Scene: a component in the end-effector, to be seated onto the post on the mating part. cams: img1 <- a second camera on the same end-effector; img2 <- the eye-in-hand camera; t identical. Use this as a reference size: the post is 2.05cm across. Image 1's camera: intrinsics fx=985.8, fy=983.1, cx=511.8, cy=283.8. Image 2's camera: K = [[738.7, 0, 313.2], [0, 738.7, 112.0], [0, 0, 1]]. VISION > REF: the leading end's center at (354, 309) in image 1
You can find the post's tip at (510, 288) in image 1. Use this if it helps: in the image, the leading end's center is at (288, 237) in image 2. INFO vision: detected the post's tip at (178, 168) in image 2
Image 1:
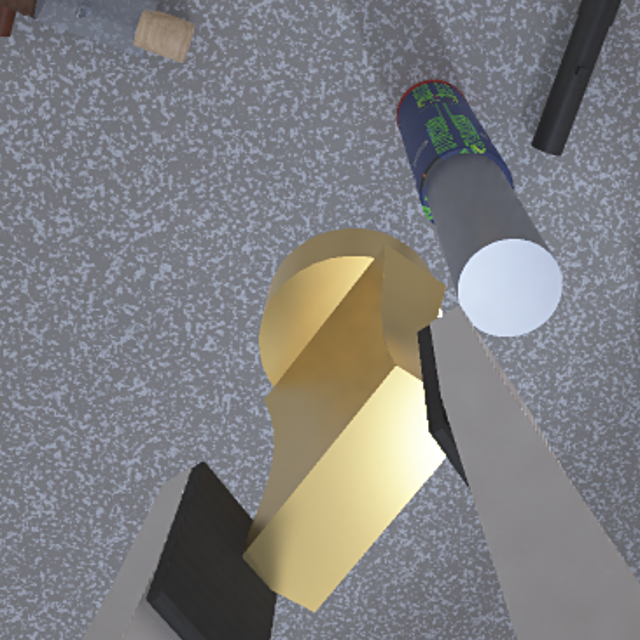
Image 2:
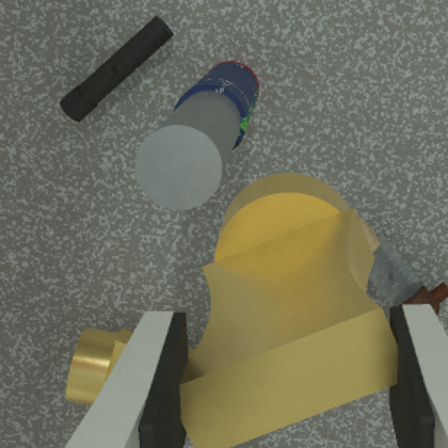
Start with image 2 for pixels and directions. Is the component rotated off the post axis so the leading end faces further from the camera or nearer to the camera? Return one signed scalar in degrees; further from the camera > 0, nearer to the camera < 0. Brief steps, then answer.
If it were straight, the component would be seen about 19° from end-on
It's seen about 21° from end-on
Its back end leans 21 - 19 = 2° further from the camera, so its leading end points nearer to the camera
=> -2
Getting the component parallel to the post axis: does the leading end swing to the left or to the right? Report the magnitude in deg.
Right, 1 degree
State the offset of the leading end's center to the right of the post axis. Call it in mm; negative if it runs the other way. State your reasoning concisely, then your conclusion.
Leading end at (288, 237), post at (178, 168)
Gap along the axis ≈ 6.2 mm
Pushed straight on, it lands at (288, 228)
Its miss has a component of 122.6 px to the right
Scale that way ≈ 4.22 px/mm
Offset = 122.6 / 4.22 = 29.1 mm
=> 29.1
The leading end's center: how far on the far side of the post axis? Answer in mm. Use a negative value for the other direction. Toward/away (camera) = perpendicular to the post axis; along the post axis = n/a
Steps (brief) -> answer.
Image 2: leading end at (288, 237), post at (178, 168)
Image 1: leading end at (354, 309), post at (510, 288)
Let g be the gap along the axis, d the offset away from image 2's camera, and s the offset to the right in image 2
s ≈ 29.0 mm
In image 2 it looks -0.3 mm out along the axis: 0.27 g + 0.92 d - 0.29 s = -0.3
In image 1 it looks -8.2 mm out along the axis: 0.42 g - 0.89 d - 0.16 s = -8.2
Solving: g = 6.3 mm, d = 7.0 mm
=> 7.0
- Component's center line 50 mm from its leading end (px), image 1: (354, 448)
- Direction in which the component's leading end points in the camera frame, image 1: [-0.15, -0.35, 0.92]
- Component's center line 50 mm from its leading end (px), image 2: (289, 346)
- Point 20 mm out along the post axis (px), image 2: (163, 190)
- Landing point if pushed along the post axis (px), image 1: (353, 295)
